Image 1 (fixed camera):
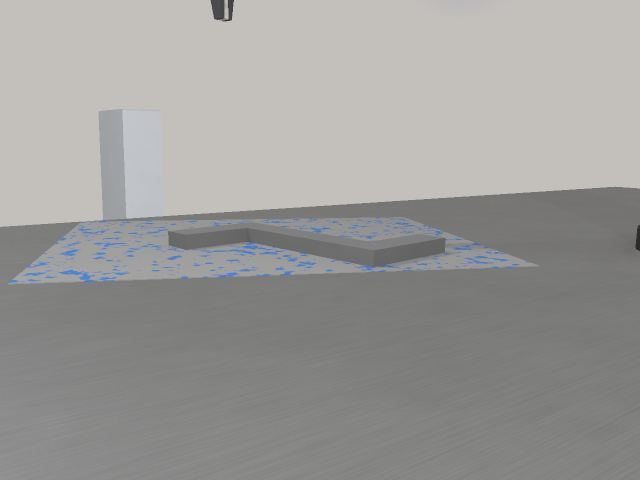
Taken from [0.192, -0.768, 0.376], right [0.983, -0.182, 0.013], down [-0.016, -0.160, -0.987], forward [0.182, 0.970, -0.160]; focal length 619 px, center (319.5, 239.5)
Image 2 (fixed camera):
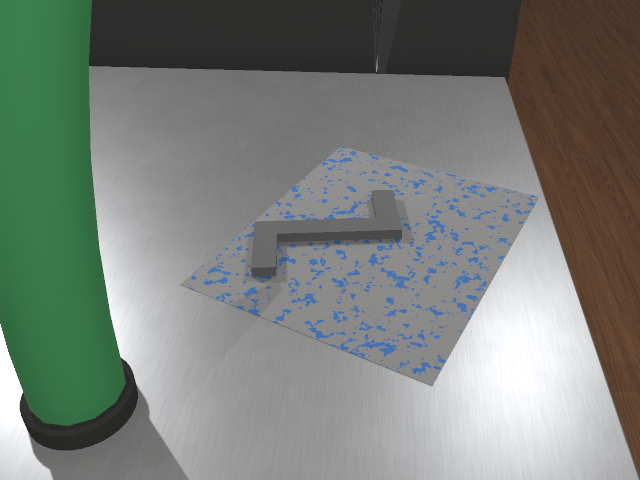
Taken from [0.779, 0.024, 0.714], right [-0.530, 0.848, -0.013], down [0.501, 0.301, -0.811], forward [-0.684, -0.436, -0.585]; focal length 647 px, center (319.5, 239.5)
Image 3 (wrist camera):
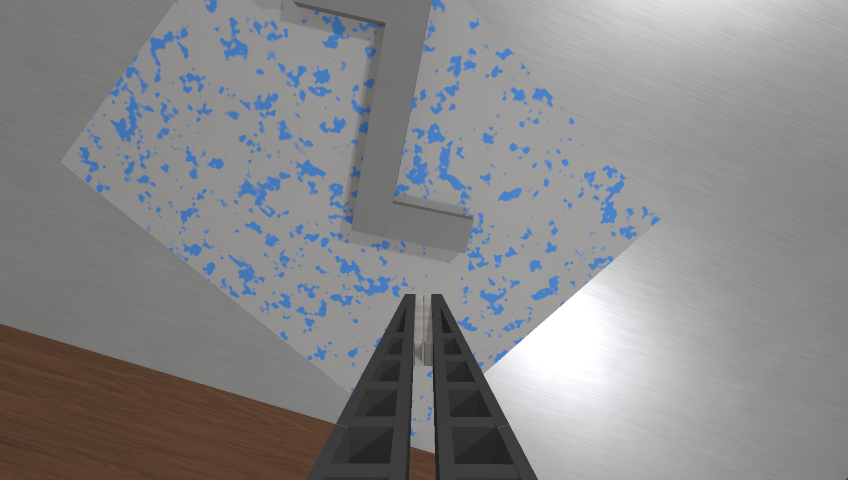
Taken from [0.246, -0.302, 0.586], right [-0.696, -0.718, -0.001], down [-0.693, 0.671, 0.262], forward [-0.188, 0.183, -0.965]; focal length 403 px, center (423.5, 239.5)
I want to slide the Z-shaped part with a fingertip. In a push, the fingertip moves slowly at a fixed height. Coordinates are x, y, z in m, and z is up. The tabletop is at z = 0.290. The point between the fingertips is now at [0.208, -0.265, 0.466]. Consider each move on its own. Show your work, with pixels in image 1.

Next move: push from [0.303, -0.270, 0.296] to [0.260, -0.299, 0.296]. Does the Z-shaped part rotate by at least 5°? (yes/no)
Center of mass: [304, 241]
Path: [341, 236] to [295, 243]
Looking along the push, its line passes 0.002 m left of the center of mass.
That leaves almost no lever to turn it.
Answer: no

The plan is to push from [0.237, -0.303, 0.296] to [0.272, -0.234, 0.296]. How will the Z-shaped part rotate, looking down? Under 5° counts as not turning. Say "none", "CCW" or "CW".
Center of mass: [304, 241]
Path: [265, 244] to [297, 230]
Looking along the push, its line passes 0.023 m left of the center of mass.
Pushing on the left turns it clockwise.
Answer: CW
